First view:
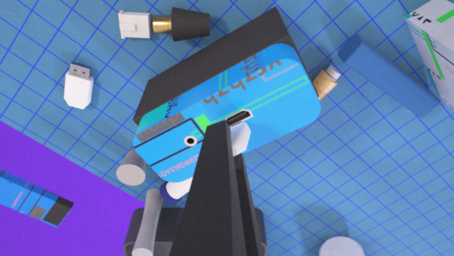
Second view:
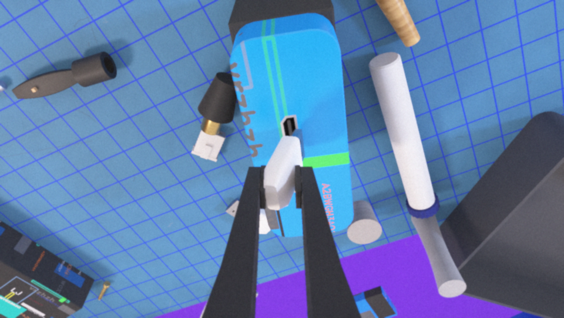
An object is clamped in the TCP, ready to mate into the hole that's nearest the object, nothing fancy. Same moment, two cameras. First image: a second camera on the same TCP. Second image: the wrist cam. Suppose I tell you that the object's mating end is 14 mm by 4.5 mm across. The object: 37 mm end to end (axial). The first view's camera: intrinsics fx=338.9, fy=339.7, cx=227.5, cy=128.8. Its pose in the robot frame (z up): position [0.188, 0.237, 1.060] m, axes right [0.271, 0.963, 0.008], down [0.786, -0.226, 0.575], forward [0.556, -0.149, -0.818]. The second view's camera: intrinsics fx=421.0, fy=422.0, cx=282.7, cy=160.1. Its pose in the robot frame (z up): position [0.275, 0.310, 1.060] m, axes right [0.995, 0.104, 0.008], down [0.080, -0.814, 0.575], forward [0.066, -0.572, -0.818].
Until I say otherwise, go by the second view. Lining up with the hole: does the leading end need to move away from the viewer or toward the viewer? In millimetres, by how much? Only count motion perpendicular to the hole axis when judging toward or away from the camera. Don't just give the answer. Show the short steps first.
The second view: leading end at (298, 142), hole at (290, 132)
The first view: leading end at (235, 128), hole at (237, 117)
Let g be the gap along the axis, d the offset away from the second view's camera, and s the offset to the right in the second view
s ≈ 3.3 mm
In the second view it looks 4.4 mm out along the axis: 0.52 g + 0.85 d - 0.01 s = 4.4
In the first view it looks -1.4 mm across the axis (right is positive): -0.93 d + 0.37 s = -1.4
Solving: g = 3.9 mm, d = 2.8 mm
=> Toward, 2.8 mm
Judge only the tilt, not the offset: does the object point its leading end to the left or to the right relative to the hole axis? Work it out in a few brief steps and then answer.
Leading end at (298, 142)
30 mm back along its center line: (277, 186)
If it were straight, that would be at (301, 185)
The difference has a component of 24.5 px to the left
At about 2.65 px/mm, that's 24.5 / 2.65 = 9.2 mm
Its back end leans asin(9.2 / 30) = 18° that way, so its leading end points to the right
=> Right
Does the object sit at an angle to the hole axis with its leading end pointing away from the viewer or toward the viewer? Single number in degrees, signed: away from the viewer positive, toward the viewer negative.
-2
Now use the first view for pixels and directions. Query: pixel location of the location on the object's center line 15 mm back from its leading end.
(231, 137)
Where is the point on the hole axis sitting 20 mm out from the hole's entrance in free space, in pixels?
(238, 139)
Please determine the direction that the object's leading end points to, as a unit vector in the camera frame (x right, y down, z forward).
[0.16, -0.33, 0.93]
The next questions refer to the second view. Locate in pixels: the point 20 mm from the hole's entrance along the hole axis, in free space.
(291, 158)
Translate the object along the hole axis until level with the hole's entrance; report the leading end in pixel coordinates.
(298, 137)
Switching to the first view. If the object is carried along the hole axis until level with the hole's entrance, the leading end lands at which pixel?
(235, 124)
